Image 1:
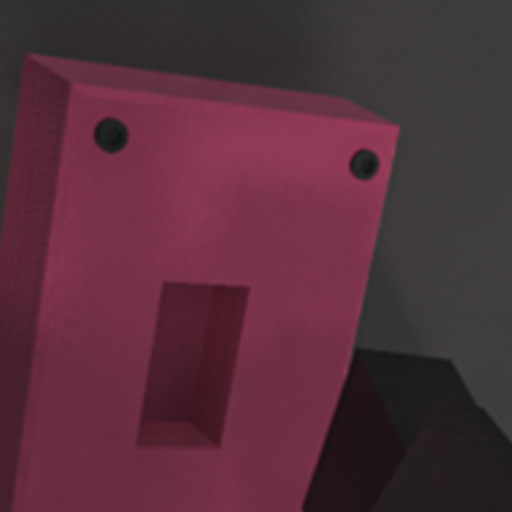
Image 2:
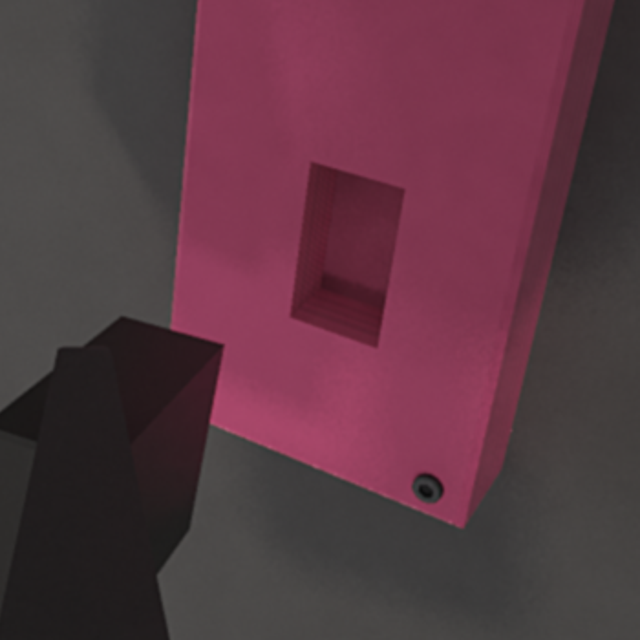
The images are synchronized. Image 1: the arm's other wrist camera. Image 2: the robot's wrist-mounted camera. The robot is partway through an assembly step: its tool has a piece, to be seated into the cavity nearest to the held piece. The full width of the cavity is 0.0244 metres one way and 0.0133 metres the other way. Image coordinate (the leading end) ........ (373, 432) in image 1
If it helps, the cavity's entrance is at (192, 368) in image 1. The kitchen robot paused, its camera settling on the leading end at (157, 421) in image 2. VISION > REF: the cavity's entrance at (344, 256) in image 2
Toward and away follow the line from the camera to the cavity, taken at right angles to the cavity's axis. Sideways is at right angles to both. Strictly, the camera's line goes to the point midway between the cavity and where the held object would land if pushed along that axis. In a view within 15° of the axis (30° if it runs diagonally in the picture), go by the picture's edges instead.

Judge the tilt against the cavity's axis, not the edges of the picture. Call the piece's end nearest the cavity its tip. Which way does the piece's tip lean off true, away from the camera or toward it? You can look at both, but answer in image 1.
Away
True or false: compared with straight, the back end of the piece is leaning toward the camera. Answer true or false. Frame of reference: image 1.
true
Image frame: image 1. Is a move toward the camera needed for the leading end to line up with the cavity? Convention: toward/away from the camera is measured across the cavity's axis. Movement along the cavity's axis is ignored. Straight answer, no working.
Yes
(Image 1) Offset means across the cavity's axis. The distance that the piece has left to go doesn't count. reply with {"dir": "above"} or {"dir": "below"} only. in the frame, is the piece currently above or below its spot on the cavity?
{"dir": "above"}
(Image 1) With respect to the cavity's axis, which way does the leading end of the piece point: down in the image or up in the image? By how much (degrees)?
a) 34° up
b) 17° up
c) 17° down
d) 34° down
b
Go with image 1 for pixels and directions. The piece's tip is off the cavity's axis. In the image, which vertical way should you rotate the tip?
Down
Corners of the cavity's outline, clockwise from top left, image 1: (162, 281), (250, 286), (220, 448), (134, 449)
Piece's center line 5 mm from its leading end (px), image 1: (385, 456)
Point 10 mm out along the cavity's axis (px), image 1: (223, 394)
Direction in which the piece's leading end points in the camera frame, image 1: [-0.31, -0.62, 0.72]
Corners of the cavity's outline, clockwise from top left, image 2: (310, 161), (405, 188), (377, 349), (289, 317)
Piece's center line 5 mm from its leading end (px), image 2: (143, 437)
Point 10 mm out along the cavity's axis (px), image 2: (312, 286)
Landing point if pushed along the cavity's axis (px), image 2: (303, 287)
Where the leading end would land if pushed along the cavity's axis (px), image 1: (233, 324)
